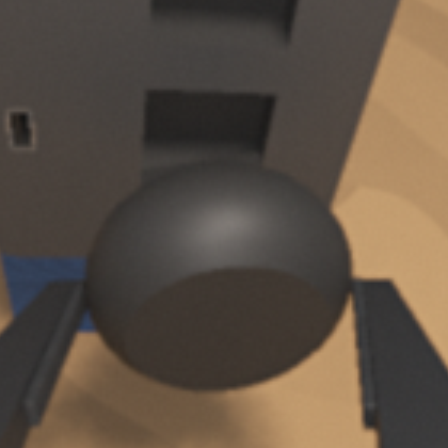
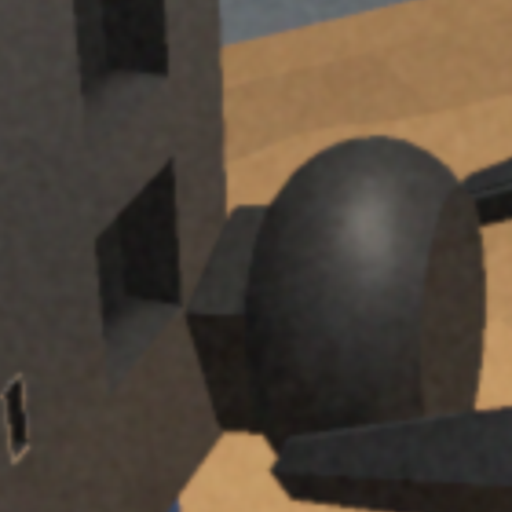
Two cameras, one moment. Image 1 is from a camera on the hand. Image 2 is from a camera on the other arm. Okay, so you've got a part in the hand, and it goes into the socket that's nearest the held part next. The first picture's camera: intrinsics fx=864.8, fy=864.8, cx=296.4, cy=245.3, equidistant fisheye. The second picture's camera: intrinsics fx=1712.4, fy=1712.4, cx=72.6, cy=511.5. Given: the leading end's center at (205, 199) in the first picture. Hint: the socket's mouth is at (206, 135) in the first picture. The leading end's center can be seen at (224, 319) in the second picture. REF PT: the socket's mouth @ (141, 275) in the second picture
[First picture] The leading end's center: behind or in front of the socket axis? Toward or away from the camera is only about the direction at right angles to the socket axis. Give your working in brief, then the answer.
The first picture: leading end at (205, 199), socket at (206, 135)
The second picture: leading end at (224, 319), socket at (141, 275)
Let g be the gap along the axis, d the offset away from the first picture's camera, and s the offset to the right in the first picture
s ≈ -0.6 mm
In the first picture it looks 14.4 mm out along the axis: 0.75 g + 0.66 d = 14.4
In the second picture it looks 4.5 mm across the axis (down is positive): 0.76 d - 0.65 s = 4.5
Solving: g = 14.4 mm, d = 5.4 mm
=> Behind

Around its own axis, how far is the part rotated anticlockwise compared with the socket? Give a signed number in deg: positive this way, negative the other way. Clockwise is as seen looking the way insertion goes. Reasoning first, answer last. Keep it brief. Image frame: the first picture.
Across its leading end, its midline runs from (152, 208) to (259, 190)
Matched to the socket, that would run from (151, 201) to (259, 197)
So it's rolled about 11° anticlockwise
=> 11

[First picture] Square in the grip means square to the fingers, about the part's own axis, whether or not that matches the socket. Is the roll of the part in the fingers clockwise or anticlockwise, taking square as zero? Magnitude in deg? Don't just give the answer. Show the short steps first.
Across its leading end, its midline runs from (152, 208) to (259, 190)
Square in the fingers, that would run from (151, 207) to (259, 191)
So it's rolled about 1° anticlockwise
=> 1° anticlockwise

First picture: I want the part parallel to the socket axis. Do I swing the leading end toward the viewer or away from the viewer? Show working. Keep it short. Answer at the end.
Leading end at (205, 199)
30 mm back along its center line: (223, 305)
If it were straight, that would be at (210, 315)
The difference has a component of 8.6 px toward the viewer
At about 2.43 px/mm, that's 8.6 / 2.43 = 3.5 mm
Its tail end leans asin(3.5 / 30) = 7° that way, so its leading end points away from the viewer
=> Toward

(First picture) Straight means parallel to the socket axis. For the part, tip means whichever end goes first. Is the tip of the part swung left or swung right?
It's swung left.

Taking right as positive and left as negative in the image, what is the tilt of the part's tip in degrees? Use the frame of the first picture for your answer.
-5°

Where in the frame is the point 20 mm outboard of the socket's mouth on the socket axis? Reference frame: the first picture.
(208, 204)

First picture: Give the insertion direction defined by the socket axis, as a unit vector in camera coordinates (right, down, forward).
[-0.09, -0.83, 0.55]

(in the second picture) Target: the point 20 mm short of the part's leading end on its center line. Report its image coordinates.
(344, 323)

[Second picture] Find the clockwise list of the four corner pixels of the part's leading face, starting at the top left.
(230, 210), (260, 324), (218, 426), (184, 313)

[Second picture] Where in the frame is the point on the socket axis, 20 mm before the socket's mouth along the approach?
(255, 296)

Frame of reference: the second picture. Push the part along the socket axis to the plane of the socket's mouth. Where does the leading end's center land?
(143, 303)

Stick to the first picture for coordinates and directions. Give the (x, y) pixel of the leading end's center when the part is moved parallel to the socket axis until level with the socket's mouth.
(204, 150)

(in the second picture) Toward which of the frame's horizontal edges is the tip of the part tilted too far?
Toward the bottom edge

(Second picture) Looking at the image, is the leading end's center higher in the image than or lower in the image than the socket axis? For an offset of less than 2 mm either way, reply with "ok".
Lower
